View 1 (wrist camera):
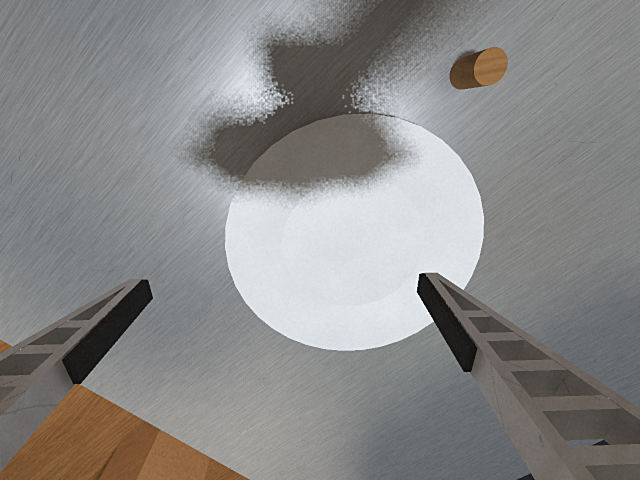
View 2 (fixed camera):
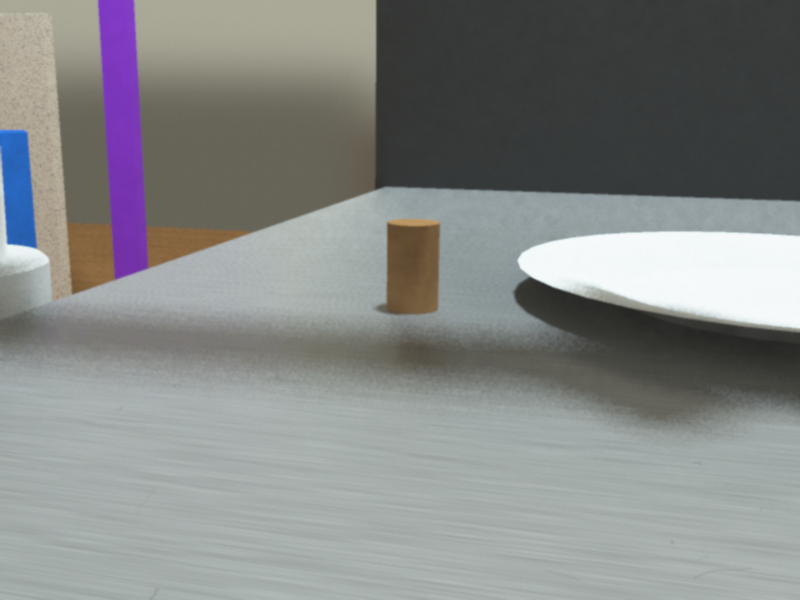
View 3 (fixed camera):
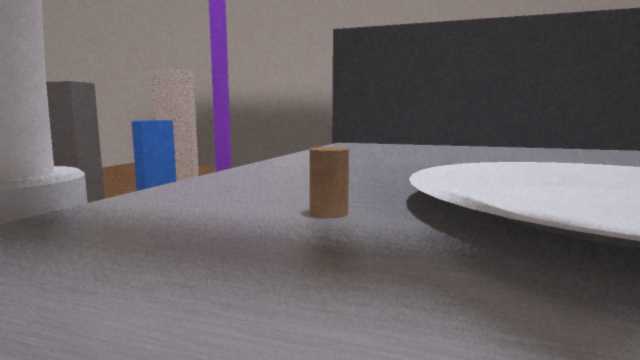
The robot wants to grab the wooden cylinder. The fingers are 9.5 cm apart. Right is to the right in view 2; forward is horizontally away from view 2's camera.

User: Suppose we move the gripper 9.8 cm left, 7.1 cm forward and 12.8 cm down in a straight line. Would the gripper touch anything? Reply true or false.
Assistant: false
